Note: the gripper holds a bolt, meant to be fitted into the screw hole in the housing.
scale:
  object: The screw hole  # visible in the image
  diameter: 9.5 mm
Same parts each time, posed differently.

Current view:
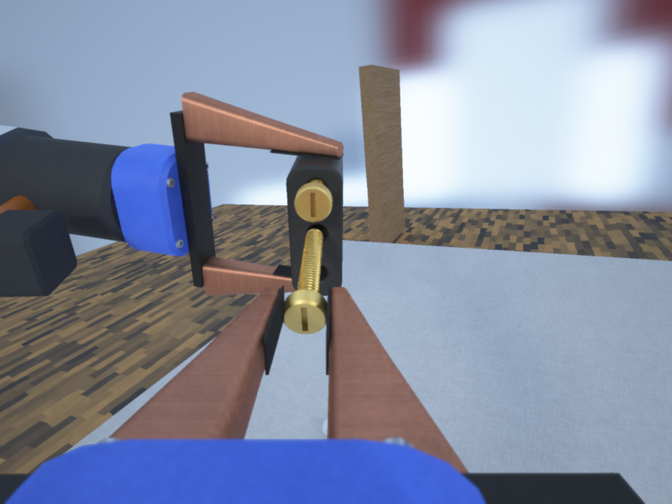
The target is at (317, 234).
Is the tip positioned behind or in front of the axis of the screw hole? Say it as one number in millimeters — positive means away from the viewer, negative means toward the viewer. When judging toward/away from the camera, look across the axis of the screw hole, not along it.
-2.0

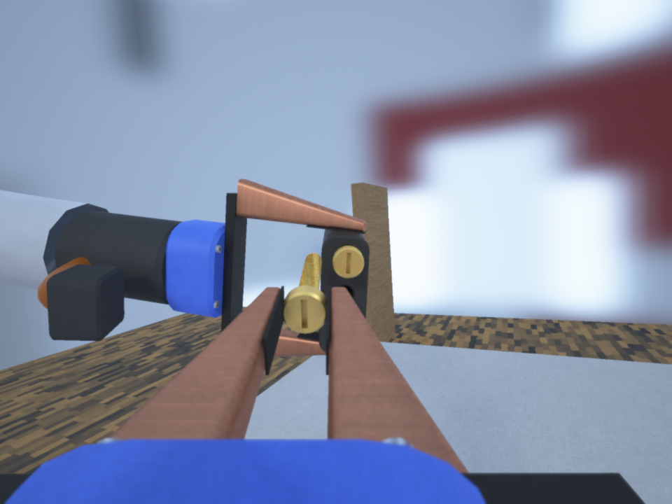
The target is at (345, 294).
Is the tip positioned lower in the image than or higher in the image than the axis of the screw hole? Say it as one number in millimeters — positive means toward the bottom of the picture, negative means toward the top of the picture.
-24.2

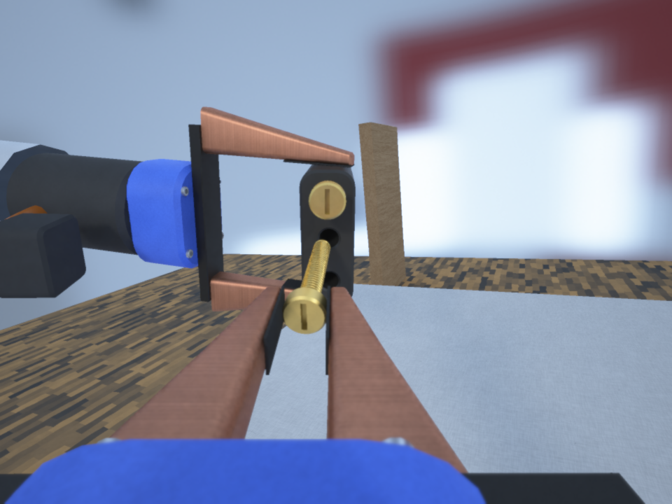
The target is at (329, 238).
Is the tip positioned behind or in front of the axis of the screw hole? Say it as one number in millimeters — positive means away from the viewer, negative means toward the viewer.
+2.7

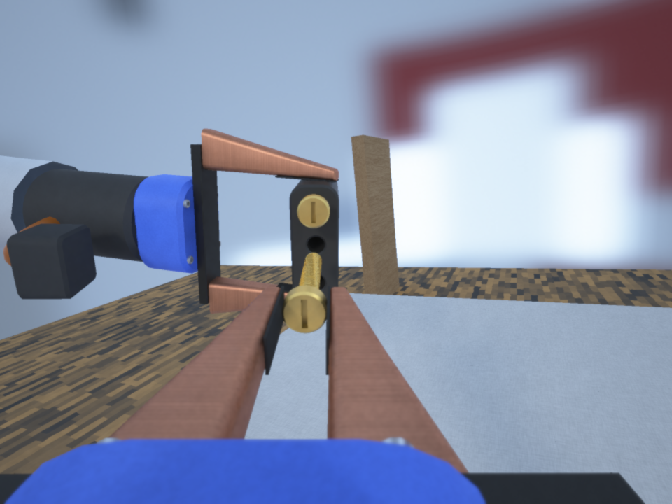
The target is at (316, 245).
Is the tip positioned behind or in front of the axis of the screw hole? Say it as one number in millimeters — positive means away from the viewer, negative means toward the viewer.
0.0
